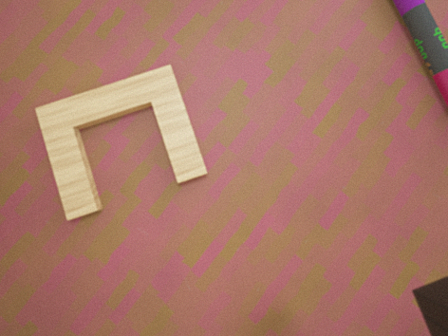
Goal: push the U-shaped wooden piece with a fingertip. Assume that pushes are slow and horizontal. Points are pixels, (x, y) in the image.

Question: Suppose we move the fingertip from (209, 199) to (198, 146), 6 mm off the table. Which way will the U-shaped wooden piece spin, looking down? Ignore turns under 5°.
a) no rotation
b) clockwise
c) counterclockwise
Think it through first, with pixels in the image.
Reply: In the image, it goes mostly up.
The center of mass is at (119, 131).
The push's line passes right of the center of mass.
Pushing up, right of the center of mass, turns it counterclockwise.
Answer: c
